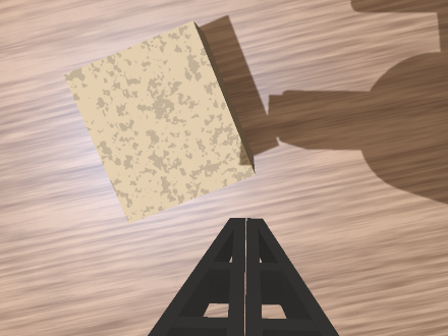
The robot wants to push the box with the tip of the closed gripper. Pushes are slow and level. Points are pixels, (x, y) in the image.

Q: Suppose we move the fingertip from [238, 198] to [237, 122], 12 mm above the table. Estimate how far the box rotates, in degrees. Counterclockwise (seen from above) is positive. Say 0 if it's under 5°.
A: 21
